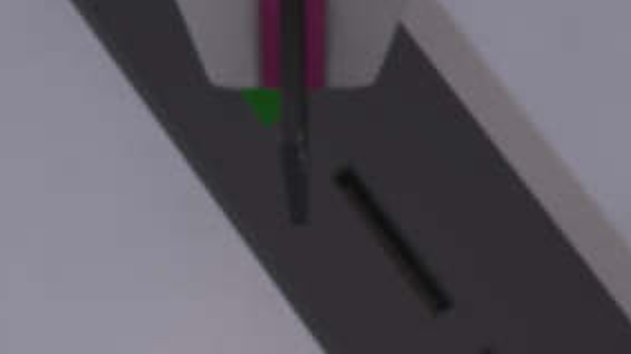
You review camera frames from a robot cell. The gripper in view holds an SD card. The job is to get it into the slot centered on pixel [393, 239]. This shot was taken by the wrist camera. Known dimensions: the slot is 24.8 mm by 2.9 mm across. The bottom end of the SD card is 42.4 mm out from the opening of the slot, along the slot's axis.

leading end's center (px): [299, 127]
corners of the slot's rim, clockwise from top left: [334, 176], [351, 165], [454, 304], [437, 315]
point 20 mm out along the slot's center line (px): [403, 210]
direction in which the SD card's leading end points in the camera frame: [0.05, 0.27, 0.96]
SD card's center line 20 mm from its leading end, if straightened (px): [300, 77]
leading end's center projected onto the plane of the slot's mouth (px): [298, 204]
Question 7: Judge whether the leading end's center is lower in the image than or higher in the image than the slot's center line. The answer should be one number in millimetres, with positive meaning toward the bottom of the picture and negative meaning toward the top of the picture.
-5
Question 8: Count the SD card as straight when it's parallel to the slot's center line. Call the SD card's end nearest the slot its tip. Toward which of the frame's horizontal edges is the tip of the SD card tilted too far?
Toward the bottom edge
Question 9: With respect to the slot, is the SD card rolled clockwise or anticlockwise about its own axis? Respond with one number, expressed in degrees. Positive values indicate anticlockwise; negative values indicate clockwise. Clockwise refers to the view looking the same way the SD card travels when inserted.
-35
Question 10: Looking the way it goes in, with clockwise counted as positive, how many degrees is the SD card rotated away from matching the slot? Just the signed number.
+35
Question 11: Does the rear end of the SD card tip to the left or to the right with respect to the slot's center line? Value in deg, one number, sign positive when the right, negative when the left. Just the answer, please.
-2
